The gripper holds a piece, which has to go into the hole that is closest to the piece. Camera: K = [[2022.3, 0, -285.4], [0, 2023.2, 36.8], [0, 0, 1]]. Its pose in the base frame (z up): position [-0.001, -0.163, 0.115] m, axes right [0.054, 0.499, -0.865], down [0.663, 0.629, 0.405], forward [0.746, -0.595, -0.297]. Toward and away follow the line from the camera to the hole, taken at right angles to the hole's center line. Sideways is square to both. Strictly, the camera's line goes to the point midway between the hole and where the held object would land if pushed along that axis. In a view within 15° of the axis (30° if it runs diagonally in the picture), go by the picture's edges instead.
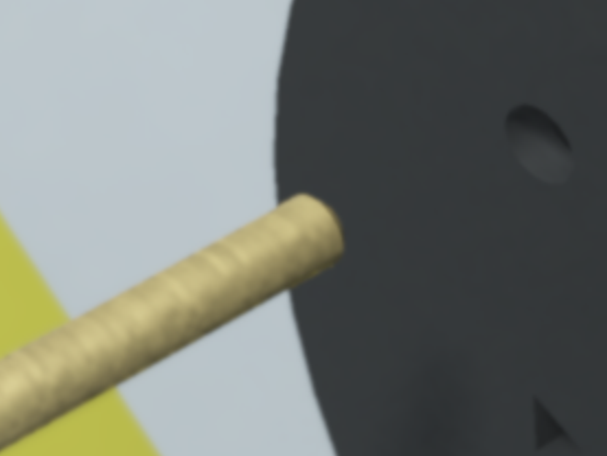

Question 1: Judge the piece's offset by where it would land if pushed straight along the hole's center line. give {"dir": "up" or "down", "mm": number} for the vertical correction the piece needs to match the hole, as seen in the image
{"dir": "down", "mm": 2.2}
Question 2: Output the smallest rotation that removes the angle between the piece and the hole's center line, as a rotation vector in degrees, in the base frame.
[0, 0, 0]
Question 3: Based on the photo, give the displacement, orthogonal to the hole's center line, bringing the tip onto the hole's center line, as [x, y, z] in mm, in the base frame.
[1.6, 1.7, 0.0]
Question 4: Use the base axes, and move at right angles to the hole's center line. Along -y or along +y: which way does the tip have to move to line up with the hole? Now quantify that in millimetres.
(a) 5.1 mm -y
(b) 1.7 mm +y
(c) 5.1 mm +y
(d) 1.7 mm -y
b
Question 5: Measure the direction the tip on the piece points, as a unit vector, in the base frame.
[0.00, 0.00, -1.00]
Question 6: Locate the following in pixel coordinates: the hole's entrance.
(538, 143)
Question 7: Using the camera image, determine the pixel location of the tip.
(326, 224)
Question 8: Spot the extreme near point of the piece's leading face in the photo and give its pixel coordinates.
(337, 217)
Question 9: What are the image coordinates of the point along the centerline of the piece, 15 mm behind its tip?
(141, 327)
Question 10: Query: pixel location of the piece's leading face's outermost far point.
(315, 230)
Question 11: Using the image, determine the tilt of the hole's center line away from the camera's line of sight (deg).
54
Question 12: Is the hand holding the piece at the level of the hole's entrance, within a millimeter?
no
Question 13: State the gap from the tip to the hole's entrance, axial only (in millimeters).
17.4
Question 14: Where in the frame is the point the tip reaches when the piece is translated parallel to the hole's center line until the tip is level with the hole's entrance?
(525, 112)
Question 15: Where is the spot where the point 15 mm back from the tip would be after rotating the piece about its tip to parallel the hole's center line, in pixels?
(141, 327)
